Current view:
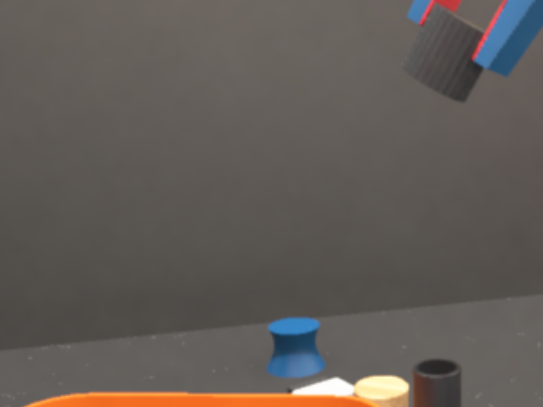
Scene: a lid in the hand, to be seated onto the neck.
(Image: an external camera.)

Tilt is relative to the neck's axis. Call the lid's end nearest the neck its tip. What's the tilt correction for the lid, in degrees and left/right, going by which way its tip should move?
29° right

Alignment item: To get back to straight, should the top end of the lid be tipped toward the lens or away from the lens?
The top end should be tipped 5° away from the lens.

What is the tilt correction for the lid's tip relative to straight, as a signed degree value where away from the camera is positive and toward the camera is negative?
-5°

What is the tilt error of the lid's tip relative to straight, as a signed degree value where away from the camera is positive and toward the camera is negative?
+5°

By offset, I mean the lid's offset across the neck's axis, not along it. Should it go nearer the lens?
No
